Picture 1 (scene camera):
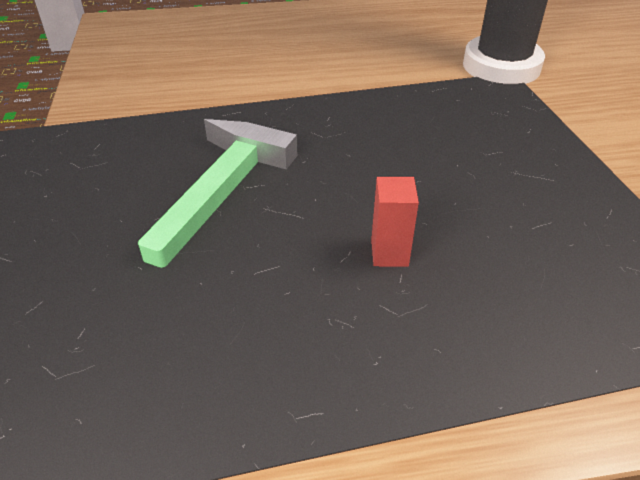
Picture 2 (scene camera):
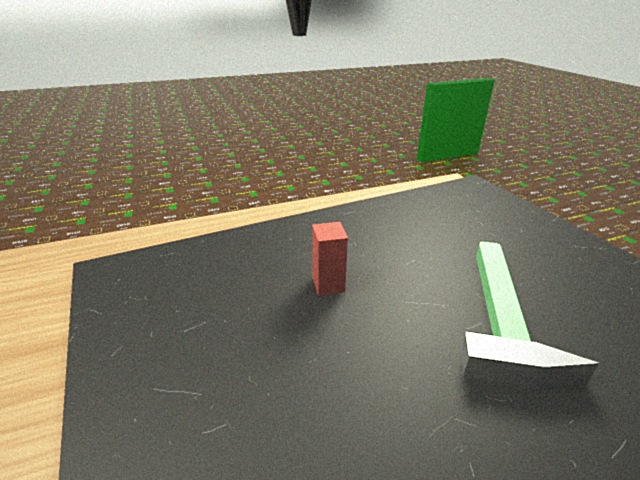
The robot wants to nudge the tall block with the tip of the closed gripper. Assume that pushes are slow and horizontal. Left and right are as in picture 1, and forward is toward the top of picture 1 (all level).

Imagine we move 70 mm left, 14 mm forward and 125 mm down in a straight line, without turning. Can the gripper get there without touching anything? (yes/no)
yes
